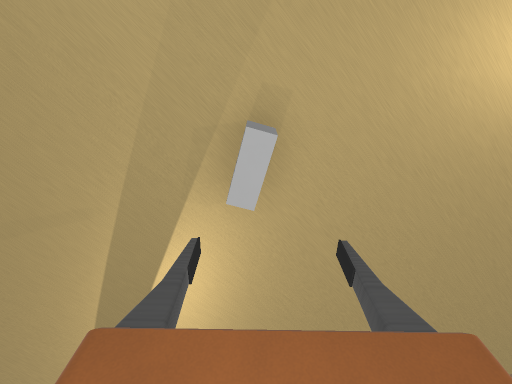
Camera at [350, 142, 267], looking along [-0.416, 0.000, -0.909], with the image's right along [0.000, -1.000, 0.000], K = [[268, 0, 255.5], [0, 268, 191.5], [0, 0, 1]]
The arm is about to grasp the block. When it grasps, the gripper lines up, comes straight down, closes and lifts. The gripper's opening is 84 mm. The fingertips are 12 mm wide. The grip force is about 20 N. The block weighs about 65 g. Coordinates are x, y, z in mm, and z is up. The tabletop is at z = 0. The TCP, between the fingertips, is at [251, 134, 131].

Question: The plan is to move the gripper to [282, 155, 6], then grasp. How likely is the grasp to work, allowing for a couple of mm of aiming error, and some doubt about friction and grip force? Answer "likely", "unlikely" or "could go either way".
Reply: likely

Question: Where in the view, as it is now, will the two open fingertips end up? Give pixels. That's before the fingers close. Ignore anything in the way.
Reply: [200, 143] and [285, 144]

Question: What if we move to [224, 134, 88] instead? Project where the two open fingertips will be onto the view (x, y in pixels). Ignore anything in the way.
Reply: [213, 240] and [318, 242]

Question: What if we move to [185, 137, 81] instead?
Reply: [214, 272] and [309, 274]

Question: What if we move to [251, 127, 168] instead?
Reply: [200, 288] and [371, 291]

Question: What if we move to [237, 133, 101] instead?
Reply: [211, 236] and [324, 238]

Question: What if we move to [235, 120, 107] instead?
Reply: [227, 243] and [344, 245]

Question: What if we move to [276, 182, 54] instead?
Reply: [158, 165] and [258, 167]

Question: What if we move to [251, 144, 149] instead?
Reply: [175, 264] and [327, 266]

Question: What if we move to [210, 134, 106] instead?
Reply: [211, 269] and [321, 270]
